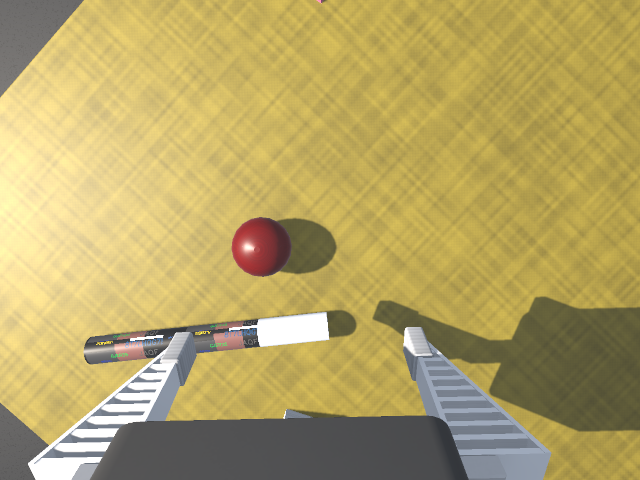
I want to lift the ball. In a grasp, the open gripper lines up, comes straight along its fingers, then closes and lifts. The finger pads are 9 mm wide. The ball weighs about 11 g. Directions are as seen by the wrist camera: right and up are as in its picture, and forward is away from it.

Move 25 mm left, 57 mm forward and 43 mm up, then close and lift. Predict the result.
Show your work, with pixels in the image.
Open fingertips: (184, 236) and (334, 232)
Their height above the table: 21 mm
Way in: clear.
The fingers overlap it by 14 mm from their tips.
Width at the pads: 30 mm
Once gripped, the pads press on it about 15° from head-on.
Weight: about 11 g
Center of mass: (262, 246)
The pads can hold that.
Answer: It's held firmly, and lifts cleanly.
